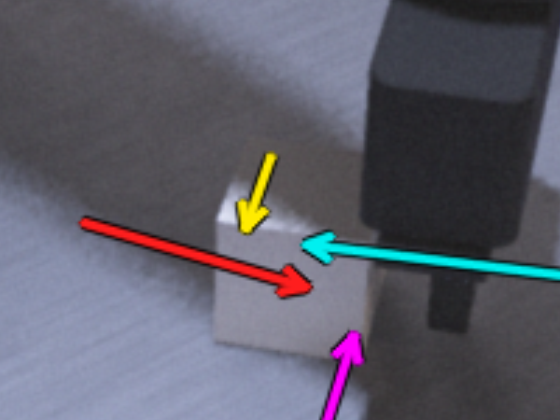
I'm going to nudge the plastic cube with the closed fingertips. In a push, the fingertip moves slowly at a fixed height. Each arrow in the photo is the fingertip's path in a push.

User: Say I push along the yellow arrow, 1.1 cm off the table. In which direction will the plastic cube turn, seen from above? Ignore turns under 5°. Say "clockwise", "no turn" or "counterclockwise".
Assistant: counterclockwise
